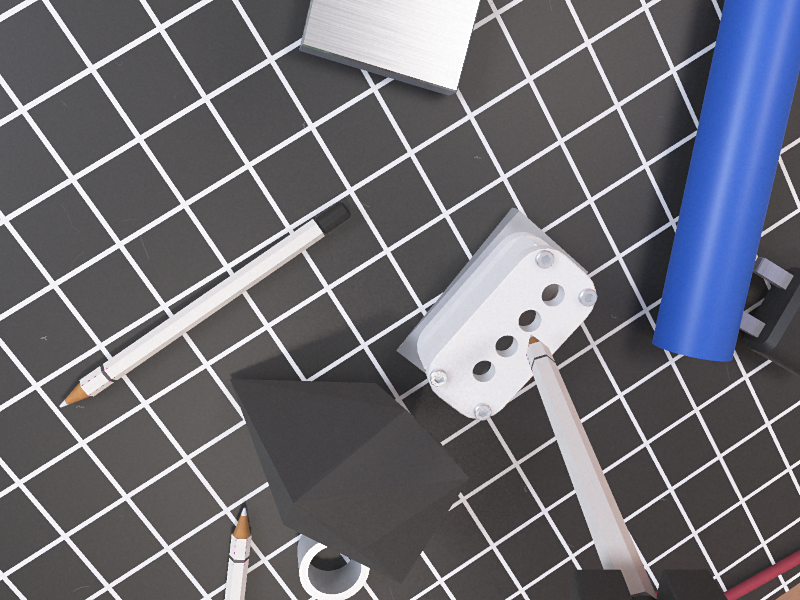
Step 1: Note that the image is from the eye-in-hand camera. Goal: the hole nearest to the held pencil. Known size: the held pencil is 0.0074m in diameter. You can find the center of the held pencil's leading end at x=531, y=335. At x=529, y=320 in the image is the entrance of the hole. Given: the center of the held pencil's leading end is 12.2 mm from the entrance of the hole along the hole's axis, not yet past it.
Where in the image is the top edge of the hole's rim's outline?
x=530, y=309
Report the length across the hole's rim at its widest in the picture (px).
24 px
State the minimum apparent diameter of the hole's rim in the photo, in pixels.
22 px
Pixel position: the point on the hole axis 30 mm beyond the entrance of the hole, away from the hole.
x=558, y=352
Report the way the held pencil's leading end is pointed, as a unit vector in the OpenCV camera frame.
[-0.01, -0.41, 0.91]
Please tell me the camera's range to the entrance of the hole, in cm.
24.4 cm
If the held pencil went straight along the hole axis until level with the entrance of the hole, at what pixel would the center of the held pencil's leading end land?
x=520, y=323
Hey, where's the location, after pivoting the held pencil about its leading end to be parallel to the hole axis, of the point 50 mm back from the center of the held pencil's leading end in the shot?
x=587, y=400
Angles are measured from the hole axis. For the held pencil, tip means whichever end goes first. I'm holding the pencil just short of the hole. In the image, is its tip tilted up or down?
Up
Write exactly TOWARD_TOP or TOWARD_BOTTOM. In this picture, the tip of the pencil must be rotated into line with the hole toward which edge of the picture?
TOWARD_BOTTOM
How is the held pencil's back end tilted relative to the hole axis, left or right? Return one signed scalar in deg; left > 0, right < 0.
6
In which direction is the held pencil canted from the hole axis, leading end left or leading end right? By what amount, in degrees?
right, 6°
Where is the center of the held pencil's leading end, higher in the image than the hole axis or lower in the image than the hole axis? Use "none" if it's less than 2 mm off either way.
none
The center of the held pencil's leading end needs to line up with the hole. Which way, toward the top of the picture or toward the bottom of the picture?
up
